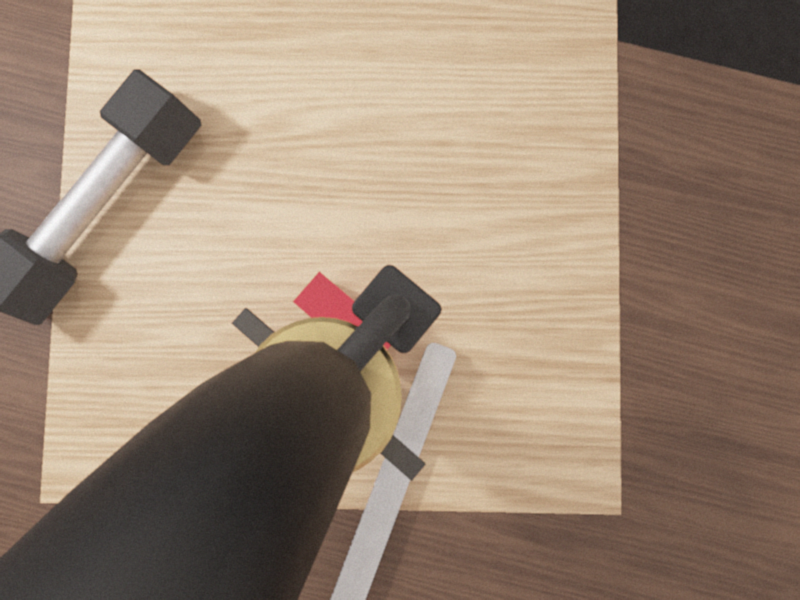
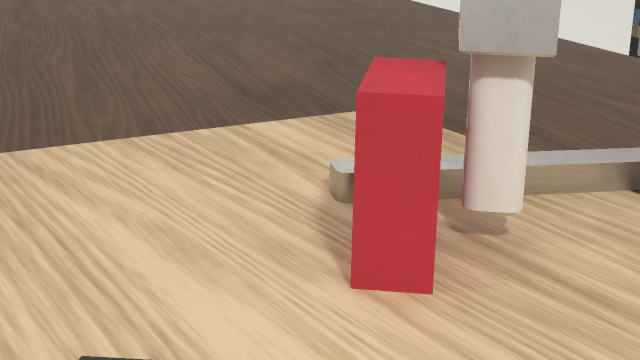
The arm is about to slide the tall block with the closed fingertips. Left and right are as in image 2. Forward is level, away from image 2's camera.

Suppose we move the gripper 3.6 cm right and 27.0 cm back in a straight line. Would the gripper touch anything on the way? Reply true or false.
true
